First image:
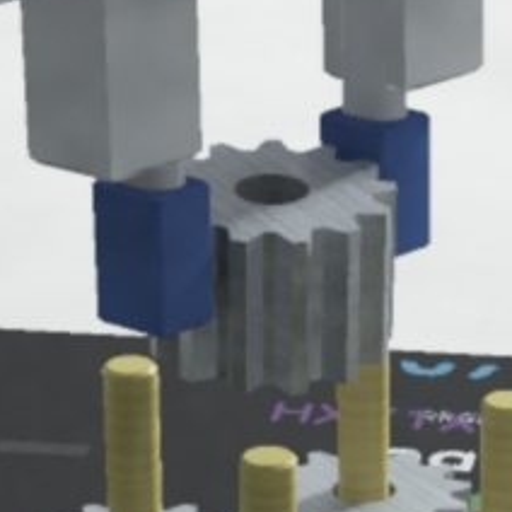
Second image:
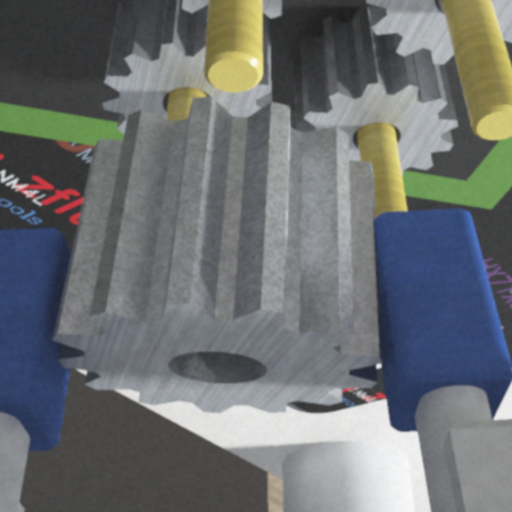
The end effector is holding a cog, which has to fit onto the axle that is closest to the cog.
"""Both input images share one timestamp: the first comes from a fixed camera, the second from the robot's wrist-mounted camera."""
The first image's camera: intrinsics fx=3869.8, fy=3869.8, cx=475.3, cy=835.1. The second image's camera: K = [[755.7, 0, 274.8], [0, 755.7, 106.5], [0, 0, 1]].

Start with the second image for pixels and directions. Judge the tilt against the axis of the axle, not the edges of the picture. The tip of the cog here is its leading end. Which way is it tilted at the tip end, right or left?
right
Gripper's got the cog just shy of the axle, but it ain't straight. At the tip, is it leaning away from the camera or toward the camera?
Toward
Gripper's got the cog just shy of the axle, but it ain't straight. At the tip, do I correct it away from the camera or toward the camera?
Away
